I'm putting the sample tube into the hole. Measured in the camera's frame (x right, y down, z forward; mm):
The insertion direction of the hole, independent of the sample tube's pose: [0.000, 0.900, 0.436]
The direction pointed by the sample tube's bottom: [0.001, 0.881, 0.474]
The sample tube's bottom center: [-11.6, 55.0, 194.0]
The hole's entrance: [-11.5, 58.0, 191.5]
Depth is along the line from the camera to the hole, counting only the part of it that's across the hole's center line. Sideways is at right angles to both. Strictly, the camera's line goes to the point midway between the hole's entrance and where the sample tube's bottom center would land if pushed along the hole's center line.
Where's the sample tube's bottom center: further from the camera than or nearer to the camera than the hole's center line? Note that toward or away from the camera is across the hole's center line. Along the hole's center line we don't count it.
Further
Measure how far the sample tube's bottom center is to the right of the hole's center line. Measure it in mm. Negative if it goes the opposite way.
+0.2
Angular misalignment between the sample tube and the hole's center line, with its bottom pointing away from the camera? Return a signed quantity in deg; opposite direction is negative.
+2.4
